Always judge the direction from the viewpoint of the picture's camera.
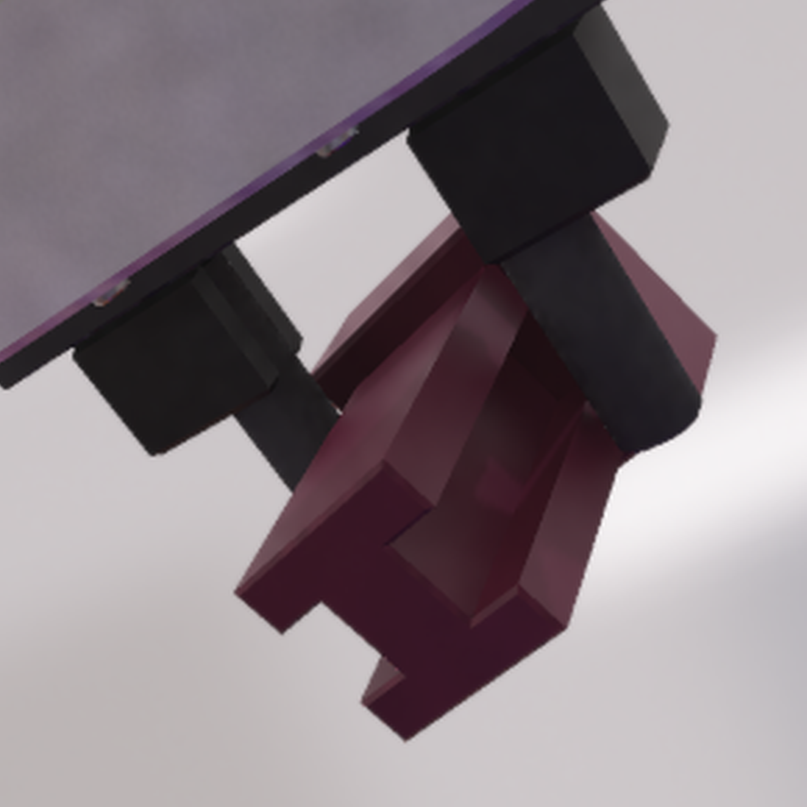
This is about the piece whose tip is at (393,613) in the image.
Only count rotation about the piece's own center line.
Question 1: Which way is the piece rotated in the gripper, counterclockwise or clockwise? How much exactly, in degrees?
counterclockwise, 13 deg
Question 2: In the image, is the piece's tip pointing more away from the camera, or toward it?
toward
